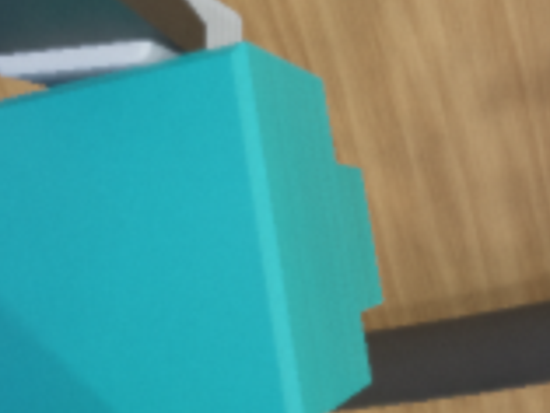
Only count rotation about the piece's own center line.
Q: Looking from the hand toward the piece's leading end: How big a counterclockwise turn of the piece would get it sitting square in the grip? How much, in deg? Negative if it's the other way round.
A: -7
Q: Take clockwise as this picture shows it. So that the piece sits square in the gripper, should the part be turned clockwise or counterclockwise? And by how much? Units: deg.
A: clockwise, 7°
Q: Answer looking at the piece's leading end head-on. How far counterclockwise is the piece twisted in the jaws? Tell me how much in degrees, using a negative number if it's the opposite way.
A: -7
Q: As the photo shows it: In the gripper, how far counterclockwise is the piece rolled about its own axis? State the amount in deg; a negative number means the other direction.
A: +7
